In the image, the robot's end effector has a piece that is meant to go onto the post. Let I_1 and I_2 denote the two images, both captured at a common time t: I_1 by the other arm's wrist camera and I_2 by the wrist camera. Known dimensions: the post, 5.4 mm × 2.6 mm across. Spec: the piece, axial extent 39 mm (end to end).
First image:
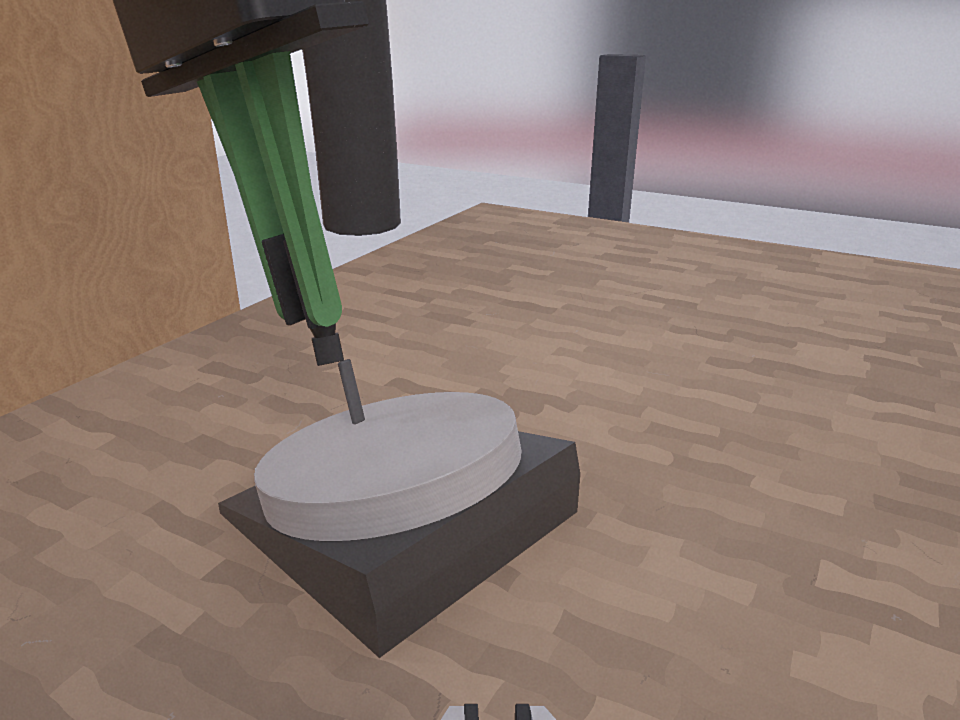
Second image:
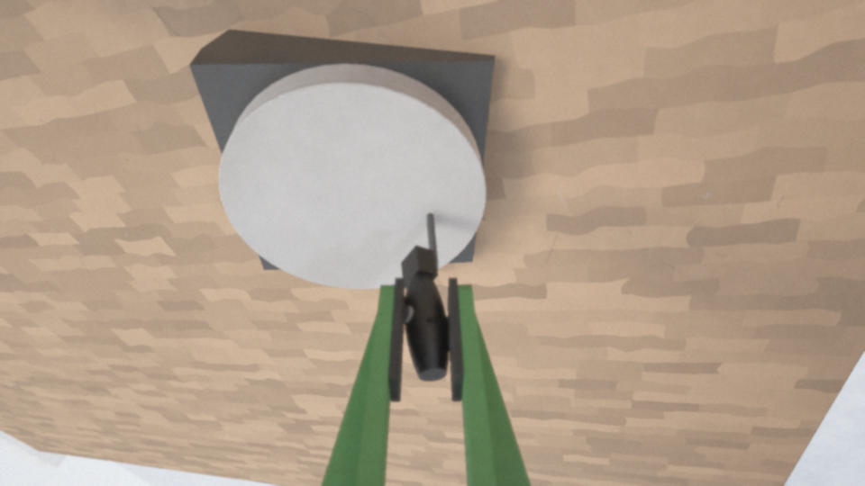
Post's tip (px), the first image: (343, 361)
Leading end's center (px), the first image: (330, 362)
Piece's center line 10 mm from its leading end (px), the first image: (324, 334)
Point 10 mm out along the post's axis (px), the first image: (337, 334)
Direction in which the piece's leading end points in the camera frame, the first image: [0.18, 0.97, 0.17]
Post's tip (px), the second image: (434, 267)
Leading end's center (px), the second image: (417, 256)
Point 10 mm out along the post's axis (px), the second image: (436, 292)
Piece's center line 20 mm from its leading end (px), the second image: (424, 312)
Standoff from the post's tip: 3 mm
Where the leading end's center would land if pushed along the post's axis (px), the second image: (417, 249)
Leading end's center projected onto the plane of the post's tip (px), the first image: (332, 369)
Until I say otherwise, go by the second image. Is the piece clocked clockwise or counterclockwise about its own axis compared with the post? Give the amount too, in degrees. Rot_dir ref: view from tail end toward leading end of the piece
31° clockwise
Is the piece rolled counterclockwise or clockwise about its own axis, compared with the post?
Clockwise
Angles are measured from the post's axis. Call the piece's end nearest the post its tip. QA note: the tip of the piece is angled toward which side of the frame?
Left
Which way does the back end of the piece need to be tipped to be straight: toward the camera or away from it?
The back end needs to be tipped toward the camera.
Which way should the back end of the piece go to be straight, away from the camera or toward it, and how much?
Toward the camera, 4 degrees.
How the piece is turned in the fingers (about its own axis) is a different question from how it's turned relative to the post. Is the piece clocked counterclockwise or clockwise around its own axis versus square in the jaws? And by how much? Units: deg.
32° clockwise
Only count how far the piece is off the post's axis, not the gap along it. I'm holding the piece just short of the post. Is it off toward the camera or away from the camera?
It's off toward the camera.
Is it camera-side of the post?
Yes.
